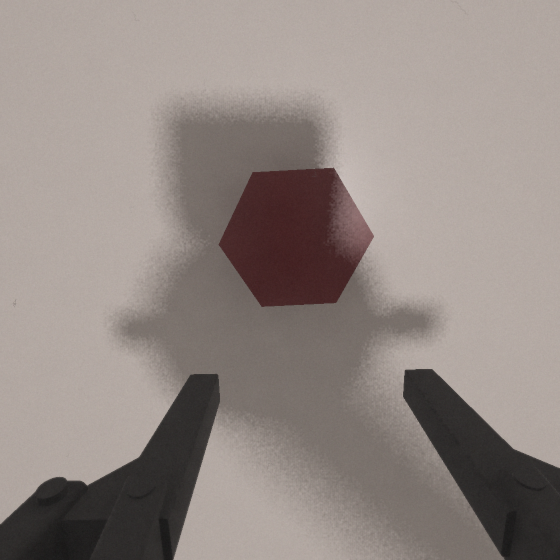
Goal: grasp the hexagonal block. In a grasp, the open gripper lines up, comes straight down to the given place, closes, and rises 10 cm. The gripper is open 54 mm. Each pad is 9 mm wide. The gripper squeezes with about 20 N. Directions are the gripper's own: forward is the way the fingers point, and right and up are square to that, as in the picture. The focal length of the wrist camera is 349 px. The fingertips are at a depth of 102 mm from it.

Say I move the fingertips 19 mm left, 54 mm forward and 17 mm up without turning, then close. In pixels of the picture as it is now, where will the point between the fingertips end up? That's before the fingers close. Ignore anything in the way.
(257, 286)

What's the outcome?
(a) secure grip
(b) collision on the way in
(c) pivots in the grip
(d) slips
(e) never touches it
b

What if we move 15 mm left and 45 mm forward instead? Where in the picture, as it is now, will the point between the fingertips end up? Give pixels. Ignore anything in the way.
(265, 329)

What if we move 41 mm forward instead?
(302, 332)
